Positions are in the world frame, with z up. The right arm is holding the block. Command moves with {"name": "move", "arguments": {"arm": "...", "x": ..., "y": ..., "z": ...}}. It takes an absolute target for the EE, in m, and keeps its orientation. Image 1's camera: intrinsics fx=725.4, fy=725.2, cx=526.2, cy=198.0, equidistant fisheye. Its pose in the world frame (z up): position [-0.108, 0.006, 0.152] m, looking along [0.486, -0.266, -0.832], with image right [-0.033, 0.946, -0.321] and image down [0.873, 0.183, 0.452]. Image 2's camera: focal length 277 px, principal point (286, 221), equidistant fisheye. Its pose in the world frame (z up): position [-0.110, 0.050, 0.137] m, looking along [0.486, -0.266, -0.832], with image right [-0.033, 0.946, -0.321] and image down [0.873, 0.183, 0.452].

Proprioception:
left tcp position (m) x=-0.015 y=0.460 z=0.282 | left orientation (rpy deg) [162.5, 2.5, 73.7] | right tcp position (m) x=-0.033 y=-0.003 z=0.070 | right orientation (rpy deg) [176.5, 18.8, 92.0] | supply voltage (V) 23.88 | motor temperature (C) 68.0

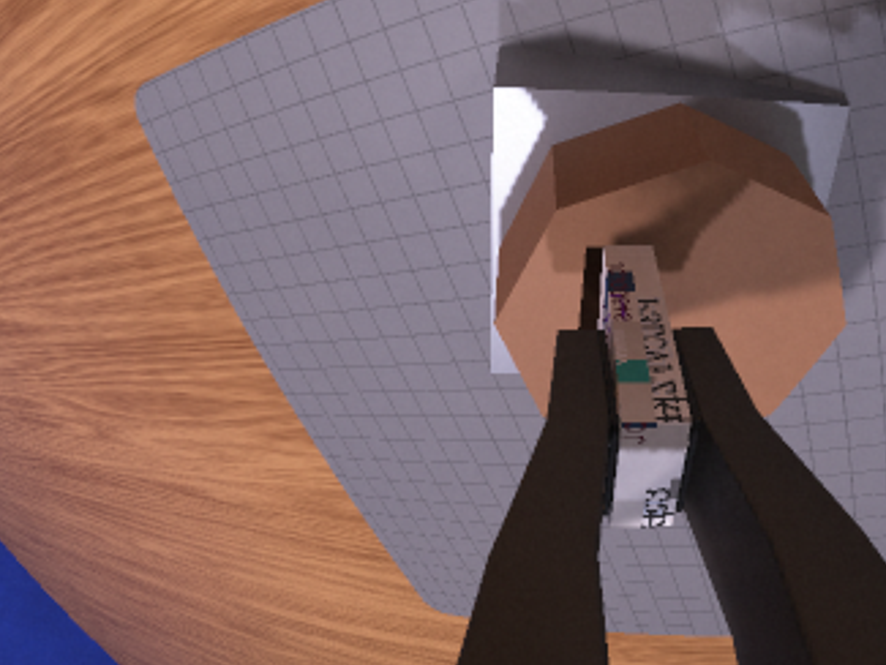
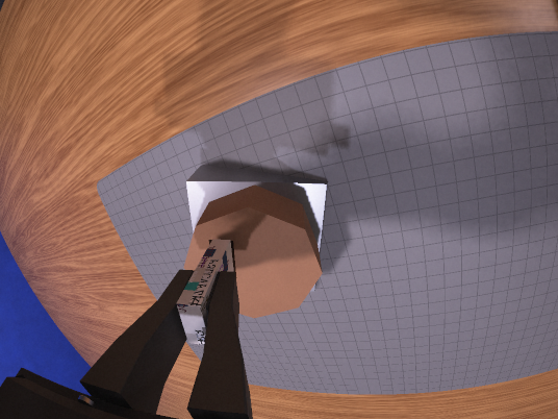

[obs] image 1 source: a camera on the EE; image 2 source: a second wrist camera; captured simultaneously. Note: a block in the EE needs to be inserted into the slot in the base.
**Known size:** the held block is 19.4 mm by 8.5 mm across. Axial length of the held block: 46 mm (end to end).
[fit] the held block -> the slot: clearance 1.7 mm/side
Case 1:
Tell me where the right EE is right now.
x=-0.033 y=-0.003 z=0.070

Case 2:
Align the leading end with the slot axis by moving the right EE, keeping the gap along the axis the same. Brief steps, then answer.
Now at x=-0.033 y=-0.003 z=0.070
Move by x=0.004 y=-0.001 z=0.000
x: -0.033 + 0.004 = -0.029
y: -0.003 - 0.001 = -0.004
z: 0.070 + 0.000 = 0.070
Answer: {"name": "move", "arguments": {"arm": "right", "x": -0.029, "y": -0.004, "z": 0.070}}

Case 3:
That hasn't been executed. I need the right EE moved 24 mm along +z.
{"name": "move", "arguments": {"arm": "right", "x": -0.033, "y": -0.003, "z": 0.094}}
